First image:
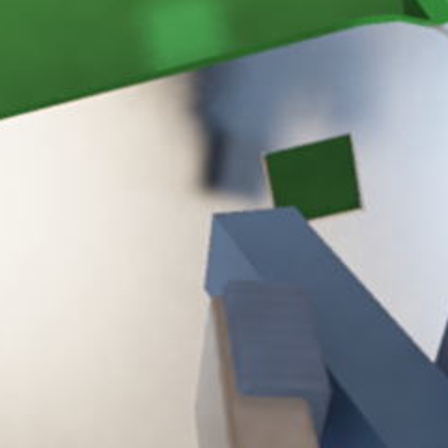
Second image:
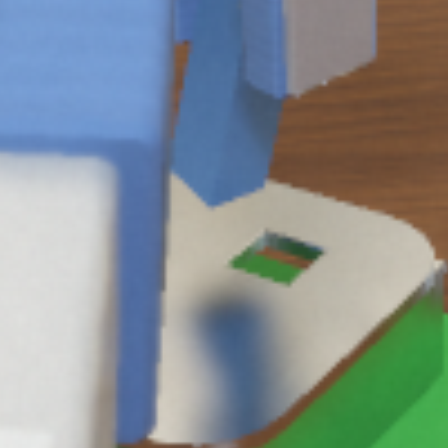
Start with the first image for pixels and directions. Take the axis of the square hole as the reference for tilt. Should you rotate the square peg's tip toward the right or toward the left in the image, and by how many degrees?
Toward the right, 15°

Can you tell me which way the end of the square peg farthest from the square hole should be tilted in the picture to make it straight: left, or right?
Left

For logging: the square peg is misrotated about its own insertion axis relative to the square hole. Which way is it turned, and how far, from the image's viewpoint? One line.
clockwise 18 degrees

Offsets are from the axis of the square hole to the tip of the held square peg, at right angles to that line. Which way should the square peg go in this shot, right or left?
It should go right.

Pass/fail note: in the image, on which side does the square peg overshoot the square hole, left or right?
Left

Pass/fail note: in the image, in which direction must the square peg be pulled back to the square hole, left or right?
Right
